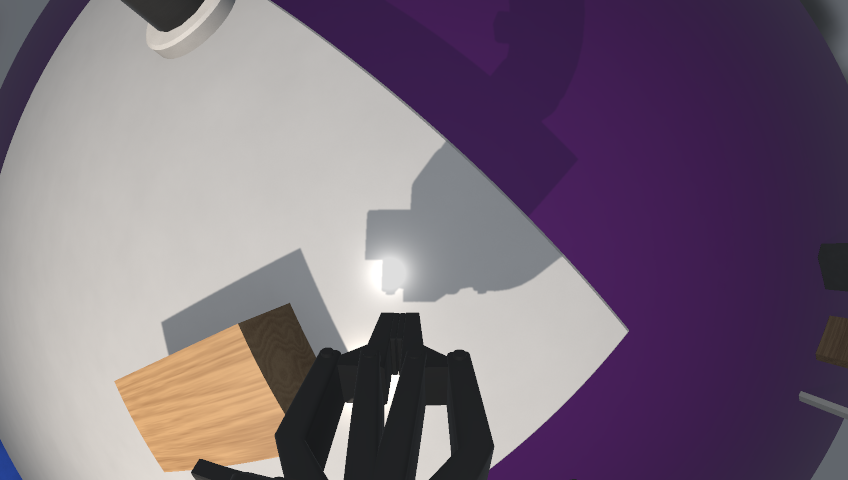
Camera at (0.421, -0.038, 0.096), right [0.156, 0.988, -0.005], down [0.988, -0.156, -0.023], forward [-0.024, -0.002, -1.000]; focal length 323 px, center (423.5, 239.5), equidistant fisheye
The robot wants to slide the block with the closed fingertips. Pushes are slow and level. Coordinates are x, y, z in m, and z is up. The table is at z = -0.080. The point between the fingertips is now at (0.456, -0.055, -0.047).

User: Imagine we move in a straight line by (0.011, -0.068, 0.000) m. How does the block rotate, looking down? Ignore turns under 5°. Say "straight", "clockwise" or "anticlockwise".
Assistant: straight

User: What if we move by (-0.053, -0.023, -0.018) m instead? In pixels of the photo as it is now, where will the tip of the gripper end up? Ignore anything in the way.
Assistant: (343, 223)
